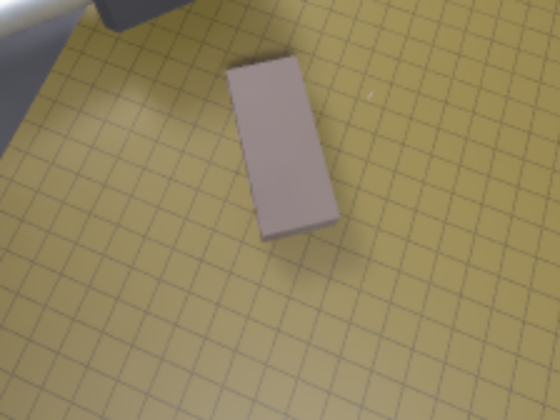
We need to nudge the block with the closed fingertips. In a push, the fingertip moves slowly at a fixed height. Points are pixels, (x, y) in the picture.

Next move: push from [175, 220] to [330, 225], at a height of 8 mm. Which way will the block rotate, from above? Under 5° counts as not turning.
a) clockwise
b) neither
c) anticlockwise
c
